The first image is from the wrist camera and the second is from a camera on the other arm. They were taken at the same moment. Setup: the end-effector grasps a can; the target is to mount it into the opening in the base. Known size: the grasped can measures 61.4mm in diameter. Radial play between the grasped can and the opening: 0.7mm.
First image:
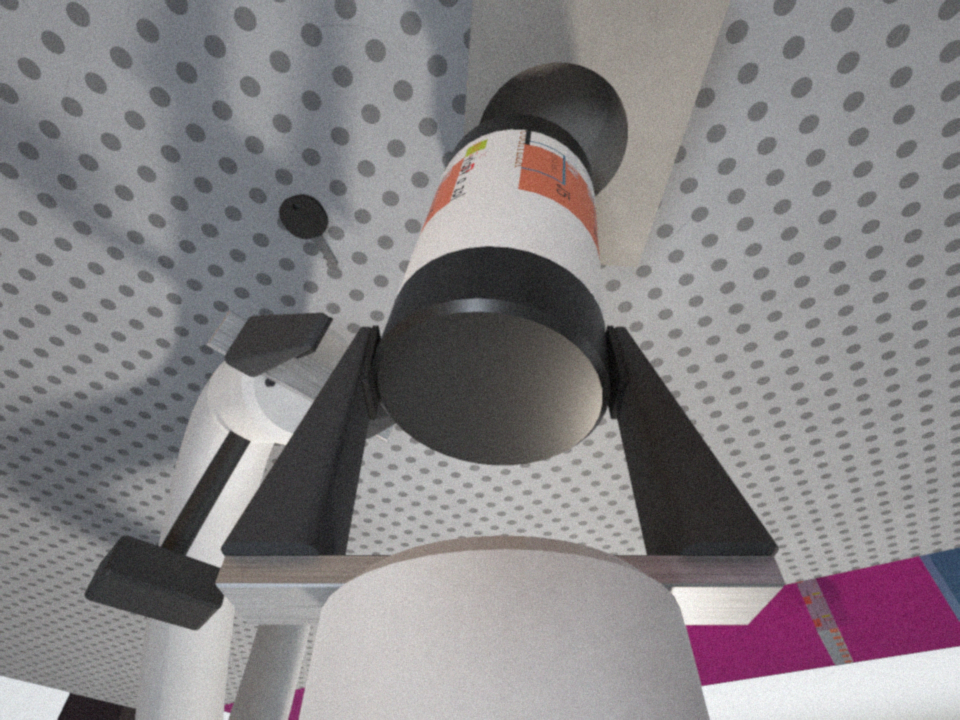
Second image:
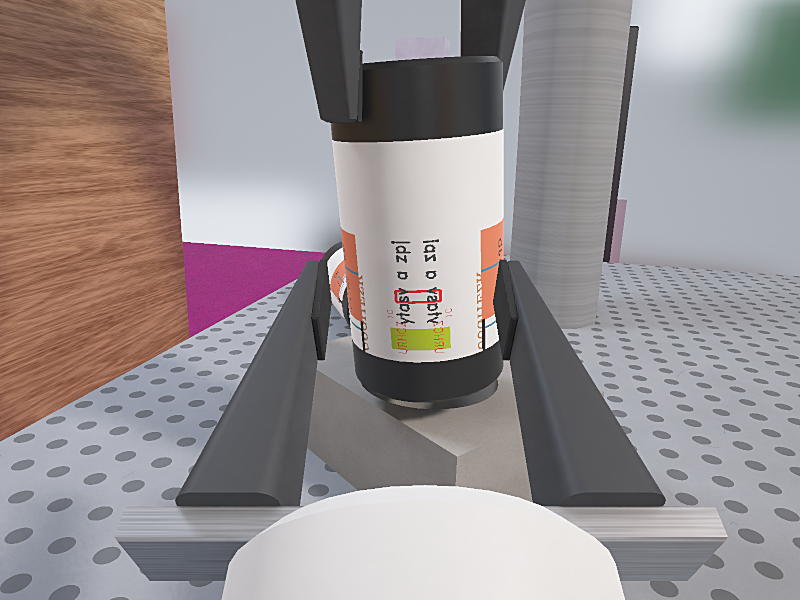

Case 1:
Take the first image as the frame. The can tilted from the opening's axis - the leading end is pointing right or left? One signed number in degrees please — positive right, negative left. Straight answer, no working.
6
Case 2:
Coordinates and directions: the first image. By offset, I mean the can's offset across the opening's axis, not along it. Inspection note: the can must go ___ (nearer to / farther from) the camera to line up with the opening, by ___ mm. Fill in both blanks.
Nearer to, 9.3 mm
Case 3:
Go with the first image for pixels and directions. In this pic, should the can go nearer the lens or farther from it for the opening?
Nearer
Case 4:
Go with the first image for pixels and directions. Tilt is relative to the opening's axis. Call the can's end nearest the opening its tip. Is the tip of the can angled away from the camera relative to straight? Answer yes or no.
yes
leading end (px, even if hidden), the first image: (517, 189)
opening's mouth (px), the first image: (551, 145)
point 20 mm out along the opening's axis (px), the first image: (556, 166)
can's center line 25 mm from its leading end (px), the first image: (513, 219)
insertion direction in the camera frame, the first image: [0.00, -0.70, 0.72]
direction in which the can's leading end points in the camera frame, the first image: [0.12, -0.69, 0.72]
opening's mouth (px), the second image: (428, 377)
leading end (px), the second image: (428, 367)
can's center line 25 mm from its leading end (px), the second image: (426, 311)
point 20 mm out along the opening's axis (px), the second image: (430, 336)
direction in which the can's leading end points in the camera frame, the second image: [0.06, 0.94, 0.34]
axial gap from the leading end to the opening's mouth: 13.0 mm
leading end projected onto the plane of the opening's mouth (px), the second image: (427, 395)
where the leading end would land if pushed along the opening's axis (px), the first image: (516, 175)
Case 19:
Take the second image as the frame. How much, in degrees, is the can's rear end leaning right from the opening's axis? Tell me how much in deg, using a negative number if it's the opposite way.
-5
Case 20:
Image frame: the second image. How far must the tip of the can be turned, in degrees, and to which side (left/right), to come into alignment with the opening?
5 degrees, left
